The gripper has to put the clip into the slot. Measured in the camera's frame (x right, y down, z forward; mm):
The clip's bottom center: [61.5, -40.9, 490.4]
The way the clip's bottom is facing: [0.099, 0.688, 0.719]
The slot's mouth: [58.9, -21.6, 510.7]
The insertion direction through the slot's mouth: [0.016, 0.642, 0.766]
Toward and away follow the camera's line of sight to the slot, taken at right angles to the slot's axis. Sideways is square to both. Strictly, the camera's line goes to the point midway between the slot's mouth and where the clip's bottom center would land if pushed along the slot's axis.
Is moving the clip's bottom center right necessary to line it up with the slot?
no

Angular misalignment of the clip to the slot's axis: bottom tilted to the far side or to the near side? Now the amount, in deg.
near side, 3°

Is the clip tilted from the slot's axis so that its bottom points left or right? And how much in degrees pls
right, 5°

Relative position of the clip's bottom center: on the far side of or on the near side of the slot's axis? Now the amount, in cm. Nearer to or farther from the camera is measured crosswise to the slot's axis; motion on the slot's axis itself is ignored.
far side, 0.2 cm
